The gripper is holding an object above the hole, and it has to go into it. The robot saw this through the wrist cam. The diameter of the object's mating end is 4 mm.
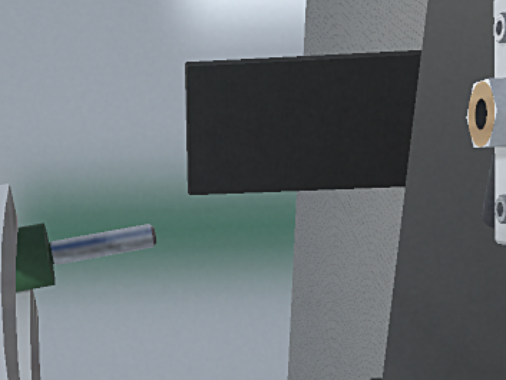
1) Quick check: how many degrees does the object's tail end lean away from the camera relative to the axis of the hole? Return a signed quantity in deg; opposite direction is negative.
-6

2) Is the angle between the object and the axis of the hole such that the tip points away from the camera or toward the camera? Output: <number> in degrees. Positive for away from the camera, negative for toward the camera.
6

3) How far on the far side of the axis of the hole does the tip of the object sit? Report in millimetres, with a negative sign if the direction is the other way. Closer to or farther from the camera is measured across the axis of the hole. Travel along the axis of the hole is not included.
17.1

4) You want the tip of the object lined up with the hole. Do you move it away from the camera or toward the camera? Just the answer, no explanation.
Toward

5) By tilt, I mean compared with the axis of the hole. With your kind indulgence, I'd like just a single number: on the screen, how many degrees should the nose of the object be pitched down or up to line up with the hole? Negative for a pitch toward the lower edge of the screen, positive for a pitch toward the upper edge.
-8°

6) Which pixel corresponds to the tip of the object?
(155, 234)

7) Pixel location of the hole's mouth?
(481, 114)

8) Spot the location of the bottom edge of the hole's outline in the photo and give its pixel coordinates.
(481, 129)

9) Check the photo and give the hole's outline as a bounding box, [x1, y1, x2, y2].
[475, 98, 487, 129]

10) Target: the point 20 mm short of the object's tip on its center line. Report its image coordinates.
(37, 256)

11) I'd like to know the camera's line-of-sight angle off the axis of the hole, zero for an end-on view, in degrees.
69°

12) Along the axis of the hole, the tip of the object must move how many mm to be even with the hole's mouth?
46.6 mm

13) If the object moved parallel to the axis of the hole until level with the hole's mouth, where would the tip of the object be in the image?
(439, 224)

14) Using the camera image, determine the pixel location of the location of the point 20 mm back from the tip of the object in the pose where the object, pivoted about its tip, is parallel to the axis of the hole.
(37, 239)
